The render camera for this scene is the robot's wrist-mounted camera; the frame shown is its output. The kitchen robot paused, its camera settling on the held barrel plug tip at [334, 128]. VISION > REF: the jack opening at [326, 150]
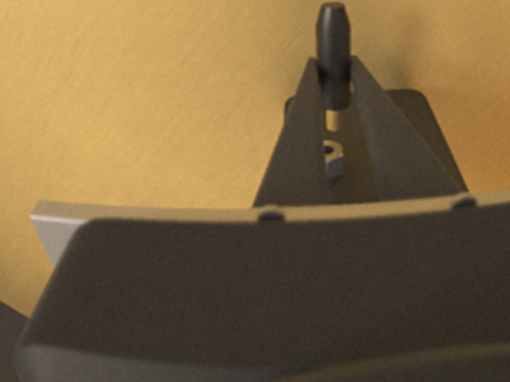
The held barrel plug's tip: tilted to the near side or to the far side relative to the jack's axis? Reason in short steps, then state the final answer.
Tip at [334, 128]
30 mm back along its center line: [333, 54]
If it were straight, that would be at [333, 56]
The difference has a component of 2.2 px to the far side
At about 1.26 px/mm, that's 2.2 / 1.26 = 1.7 mm
Its tail end leans asin(1.7 / 30) = 3° that way, so its tip points to the near side
Answer: Near side
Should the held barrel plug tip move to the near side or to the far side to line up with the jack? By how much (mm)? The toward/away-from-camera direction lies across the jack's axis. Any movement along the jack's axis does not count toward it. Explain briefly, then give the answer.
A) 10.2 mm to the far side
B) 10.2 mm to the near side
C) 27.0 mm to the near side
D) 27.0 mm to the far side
Tip at [334, 128], jack at [326, 150]
Gap along the axis ≈ 2.2 mm
Pushed straight in, it lands at [334, 133]
Its miss has a component of 16.2 px to the far side
Scale that way ≈ 1.59 px/mm
Offset = 16.2 / 1.59 = 10.2 mm
Answer: B
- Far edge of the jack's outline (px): [326, 145]
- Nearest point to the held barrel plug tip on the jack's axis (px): [326, 145]
